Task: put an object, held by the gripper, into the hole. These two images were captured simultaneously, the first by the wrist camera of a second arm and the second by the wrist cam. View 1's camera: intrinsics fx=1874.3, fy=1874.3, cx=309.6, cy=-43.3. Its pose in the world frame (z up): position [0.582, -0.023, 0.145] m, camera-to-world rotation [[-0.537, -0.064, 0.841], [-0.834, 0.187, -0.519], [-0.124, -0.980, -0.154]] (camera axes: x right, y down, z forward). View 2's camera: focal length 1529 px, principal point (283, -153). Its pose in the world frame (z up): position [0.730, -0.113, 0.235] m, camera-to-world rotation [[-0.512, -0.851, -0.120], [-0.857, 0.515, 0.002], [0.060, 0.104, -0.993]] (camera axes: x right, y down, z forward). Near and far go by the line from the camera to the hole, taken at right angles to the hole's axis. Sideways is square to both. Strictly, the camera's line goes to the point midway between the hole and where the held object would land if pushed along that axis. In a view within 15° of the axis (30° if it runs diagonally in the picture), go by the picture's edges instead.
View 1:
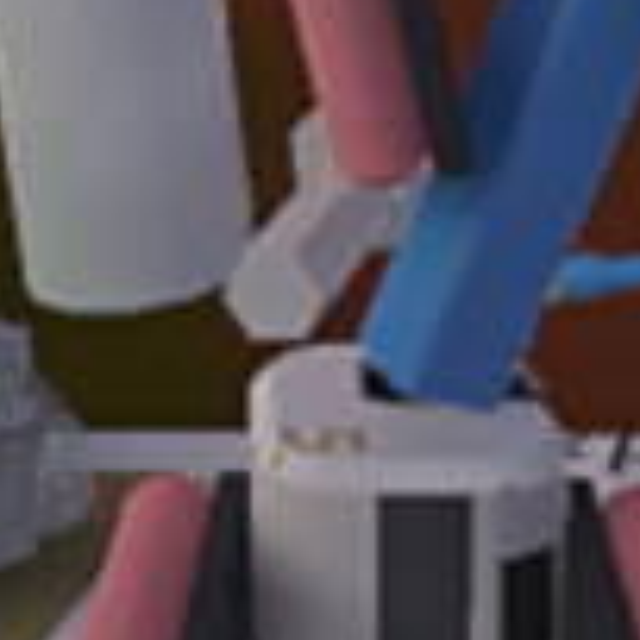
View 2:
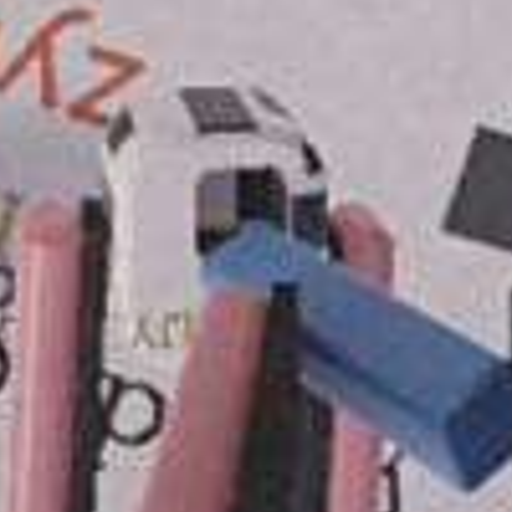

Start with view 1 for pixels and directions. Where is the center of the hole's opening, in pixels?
(424, 378)
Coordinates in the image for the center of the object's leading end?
(425, 379)
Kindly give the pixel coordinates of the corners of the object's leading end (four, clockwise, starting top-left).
(357, 345), (442, 362), (494, 415), (406, 398)
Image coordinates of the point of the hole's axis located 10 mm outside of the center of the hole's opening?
(426, 238)
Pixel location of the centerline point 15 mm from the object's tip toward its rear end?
(513, 176)
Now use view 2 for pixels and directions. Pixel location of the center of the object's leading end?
(241, 272)
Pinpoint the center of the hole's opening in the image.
(242, 214)
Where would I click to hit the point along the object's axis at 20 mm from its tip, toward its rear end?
(367, 351)
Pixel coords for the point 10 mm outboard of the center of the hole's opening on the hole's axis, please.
(261, 252)
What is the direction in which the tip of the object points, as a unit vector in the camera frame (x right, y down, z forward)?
[-0.54, -0.09, 0.84]
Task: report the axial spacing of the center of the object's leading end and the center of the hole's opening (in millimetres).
1.8
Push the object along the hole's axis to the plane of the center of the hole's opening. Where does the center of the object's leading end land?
(238, 265)
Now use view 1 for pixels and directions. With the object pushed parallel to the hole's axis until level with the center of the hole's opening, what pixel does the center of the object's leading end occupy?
(424, 405)
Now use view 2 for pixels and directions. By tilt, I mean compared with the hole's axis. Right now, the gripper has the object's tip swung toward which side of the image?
Left
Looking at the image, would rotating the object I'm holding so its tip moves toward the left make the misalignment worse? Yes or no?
Yes
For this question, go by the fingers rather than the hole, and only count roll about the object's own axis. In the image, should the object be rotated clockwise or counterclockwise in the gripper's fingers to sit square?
clockwise
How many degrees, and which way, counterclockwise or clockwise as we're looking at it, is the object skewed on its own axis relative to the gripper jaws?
24 degrees counterclockwise
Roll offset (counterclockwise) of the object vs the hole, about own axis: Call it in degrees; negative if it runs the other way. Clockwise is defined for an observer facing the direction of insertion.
24
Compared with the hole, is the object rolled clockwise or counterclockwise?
Counterclockwise
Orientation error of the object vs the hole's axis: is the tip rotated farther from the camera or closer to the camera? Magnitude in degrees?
10° closer
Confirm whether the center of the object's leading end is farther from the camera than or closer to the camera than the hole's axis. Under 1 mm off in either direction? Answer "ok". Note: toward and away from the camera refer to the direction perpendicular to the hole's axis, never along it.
Farther
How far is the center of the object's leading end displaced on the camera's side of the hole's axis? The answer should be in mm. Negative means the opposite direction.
-4.3
